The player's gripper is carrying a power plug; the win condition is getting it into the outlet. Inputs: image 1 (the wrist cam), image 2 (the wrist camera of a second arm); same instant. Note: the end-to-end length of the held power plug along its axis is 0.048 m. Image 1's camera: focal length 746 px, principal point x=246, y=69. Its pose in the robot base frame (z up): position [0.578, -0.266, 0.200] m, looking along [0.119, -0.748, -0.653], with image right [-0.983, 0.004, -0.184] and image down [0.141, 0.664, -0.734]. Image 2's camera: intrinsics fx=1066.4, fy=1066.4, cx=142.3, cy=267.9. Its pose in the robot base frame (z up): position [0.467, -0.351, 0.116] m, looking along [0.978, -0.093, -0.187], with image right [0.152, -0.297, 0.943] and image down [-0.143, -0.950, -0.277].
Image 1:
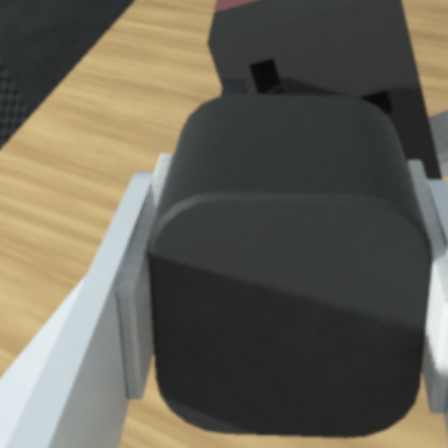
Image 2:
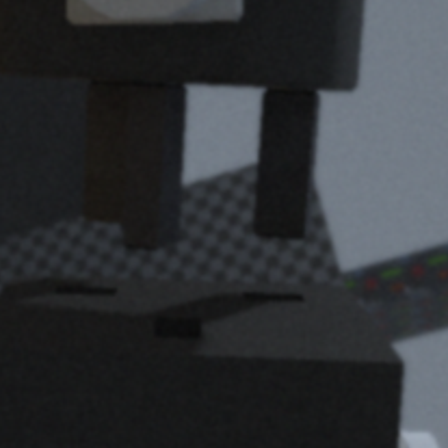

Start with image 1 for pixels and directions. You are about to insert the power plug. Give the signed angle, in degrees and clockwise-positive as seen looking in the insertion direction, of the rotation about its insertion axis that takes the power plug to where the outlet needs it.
-16°

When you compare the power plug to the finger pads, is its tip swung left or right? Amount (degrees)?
1° left

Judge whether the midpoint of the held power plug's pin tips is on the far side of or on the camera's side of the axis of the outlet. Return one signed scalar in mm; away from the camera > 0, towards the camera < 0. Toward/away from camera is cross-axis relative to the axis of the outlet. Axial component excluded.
2.5

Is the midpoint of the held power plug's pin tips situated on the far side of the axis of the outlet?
Yes

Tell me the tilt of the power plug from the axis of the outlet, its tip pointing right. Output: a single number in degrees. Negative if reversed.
1

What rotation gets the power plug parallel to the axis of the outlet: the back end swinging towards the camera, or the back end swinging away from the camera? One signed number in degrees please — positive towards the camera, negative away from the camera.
-1
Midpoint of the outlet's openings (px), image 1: x=329, y=116
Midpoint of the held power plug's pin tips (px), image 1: x=286, y=149
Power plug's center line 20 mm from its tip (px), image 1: x=287, y=207
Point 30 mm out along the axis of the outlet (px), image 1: x=344, y=201
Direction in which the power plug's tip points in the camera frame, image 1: [0.05, -0.36, 0.93]
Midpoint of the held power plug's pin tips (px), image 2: x=171, y=238
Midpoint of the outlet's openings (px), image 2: x=178, y=311
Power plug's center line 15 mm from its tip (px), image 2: x=178, y=107
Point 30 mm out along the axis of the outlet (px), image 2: x=188, y=29
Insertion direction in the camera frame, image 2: [-0.03, 0.98, 0.18]
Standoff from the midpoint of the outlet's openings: 6.7 mm
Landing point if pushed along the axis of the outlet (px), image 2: x=169, y=294
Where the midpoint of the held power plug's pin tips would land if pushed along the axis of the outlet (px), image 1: x=285, y=132
